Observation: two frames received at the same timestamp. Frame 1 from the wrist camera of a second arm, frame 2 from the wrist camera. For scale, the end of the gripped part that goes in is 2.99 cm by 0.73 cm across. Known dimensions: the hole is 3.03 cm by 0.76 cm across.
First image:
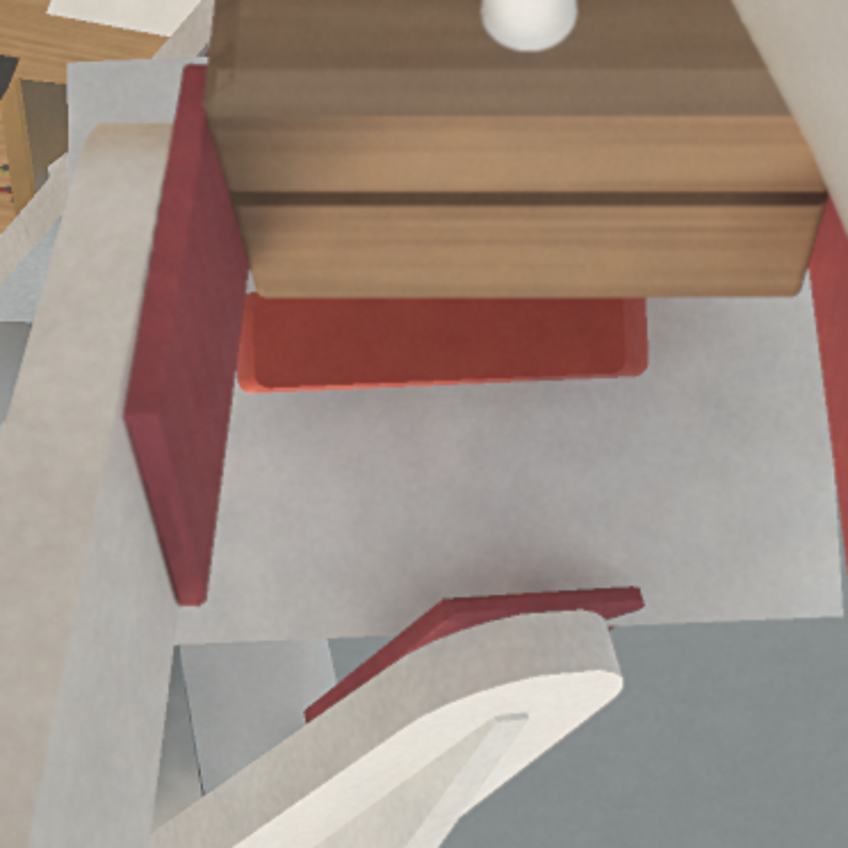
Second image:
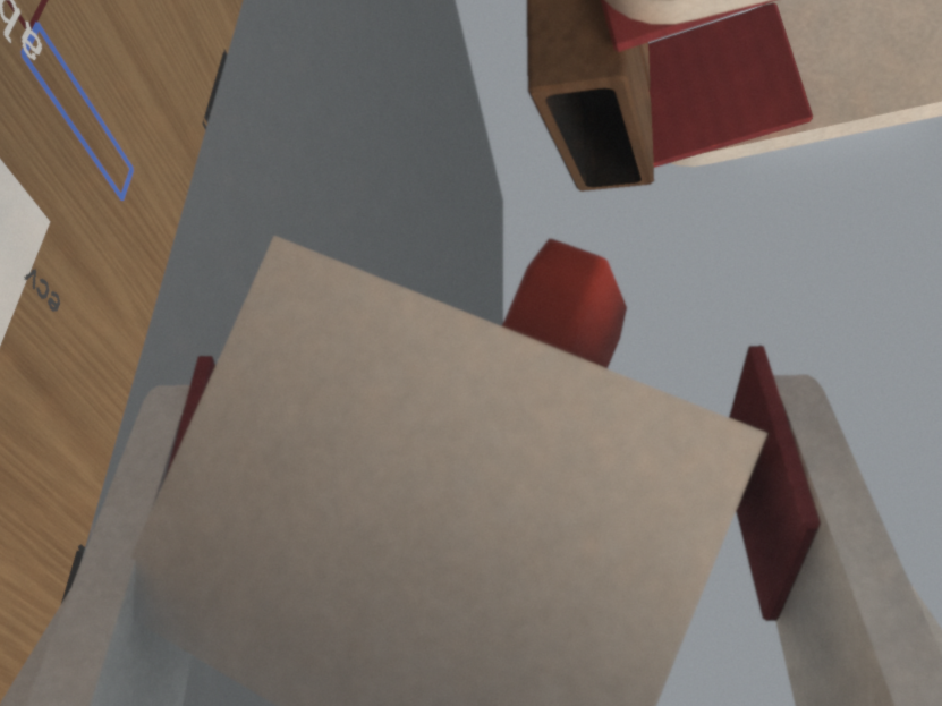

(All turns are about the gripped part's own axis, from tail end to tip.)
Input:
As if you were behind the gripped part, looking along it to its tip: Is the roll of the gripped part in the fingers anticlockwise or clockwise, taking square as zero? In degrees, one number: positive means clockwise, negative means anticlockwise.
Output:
-14.5
